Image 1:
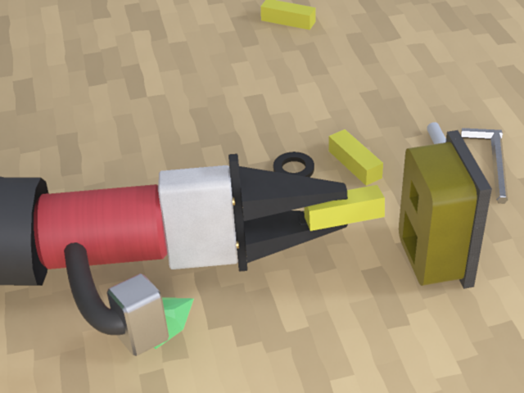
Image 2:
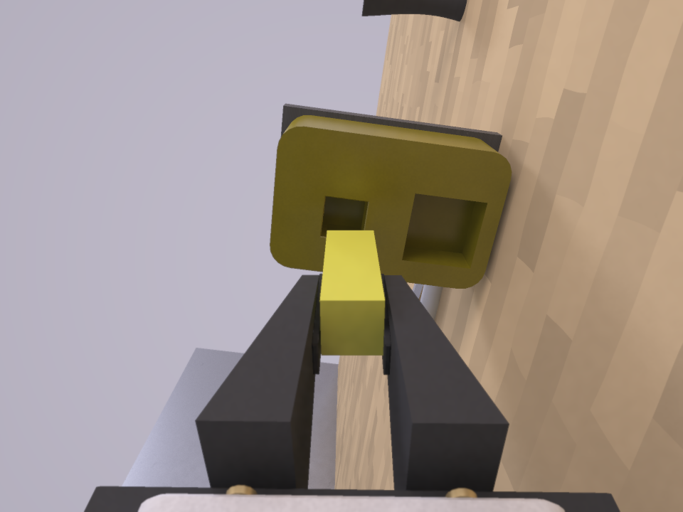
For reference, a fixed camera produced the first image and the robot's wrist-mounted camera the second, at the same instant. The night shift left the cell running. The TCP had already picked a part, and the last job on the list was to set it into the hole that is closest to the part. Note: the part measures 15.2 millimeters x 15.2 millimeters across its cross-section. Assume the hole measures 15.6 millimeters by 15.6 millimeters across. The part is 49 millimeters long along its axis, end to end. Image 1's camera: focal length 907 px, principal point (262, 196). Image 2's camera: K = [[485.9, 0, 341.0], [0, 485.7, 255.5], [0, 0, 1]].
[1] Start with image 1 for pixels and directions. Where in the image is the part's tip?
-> (380, 200)
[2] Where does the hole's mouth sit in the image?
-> (413, 196)
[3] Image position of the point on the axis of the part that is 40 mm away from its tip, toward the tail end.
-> (320, 211)
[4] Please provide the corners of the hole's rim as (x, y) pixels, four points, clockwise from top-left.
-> (411, 179), (418, 195), (416, 213), (409, 197)
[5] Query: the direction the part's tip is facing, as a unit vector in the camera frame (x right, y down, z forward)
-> [0.98, -0.17, 0.13]
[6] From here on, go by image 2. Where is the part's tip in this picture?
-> (350, 251)
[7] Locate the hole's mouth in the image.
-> (344, 219)
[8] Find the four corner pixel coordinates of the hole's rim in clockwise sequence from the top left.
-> (325, 196), (368, 202), (362, 241), (320, 236)
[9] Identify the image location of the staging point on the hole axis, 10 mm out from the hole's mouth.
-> (343, 229)
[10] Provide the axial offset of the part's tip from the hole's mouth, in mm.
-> 20.7 mm
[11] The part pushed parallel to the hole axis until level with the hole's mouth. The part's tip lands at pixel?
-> (350, 229)
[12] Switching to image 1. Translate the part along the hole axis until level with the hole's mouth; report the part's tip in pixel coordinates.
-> (411, 195)
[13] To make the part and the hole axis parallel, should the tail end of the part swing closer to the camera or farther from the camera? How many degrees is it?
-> farther, 1°
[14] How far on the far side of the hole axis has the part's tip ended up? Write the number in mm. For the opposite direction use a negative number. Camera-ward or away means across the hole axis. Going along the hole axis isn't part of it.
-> 4.6
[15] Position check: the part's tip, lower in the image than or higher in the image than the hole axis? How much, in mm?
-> higher, 0.6 mm
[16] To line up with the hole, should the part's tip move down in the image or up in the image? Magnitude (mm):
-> down, 0.6 mm
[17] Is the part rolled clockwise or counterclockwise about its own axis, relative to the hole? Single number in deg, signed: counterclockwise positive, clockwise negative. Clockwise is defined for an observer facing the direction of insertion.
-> 8
